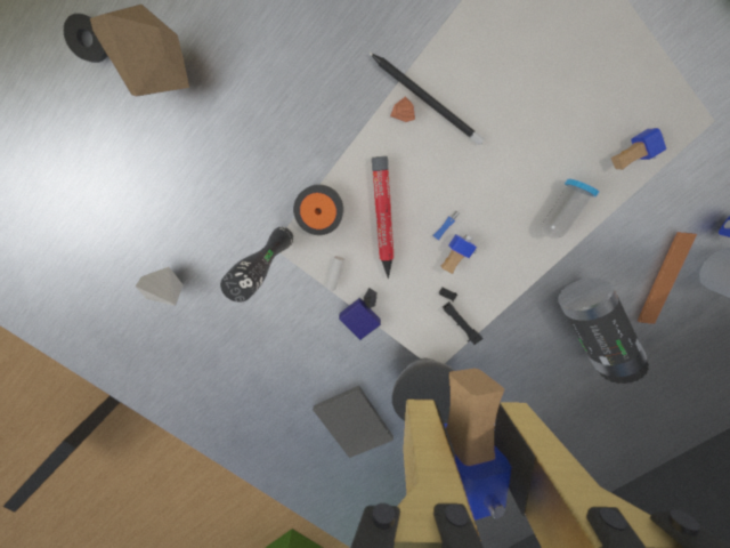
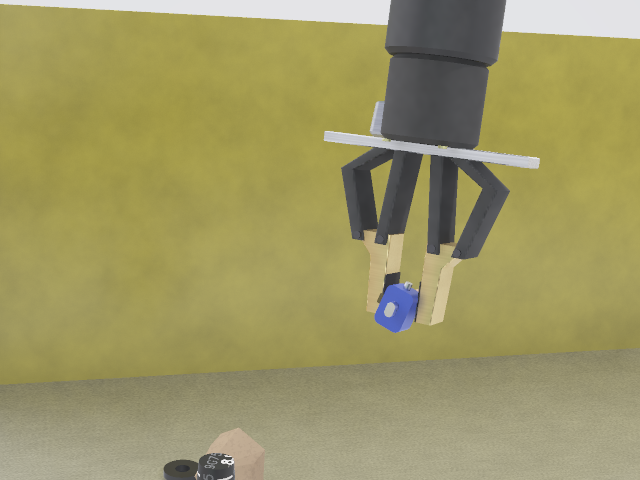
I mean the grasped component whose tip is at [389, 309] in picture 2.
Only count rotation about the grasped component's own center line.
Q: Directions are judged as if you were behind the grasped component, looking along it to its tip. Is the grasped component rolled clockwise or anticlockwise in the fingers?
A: Anticlockwise
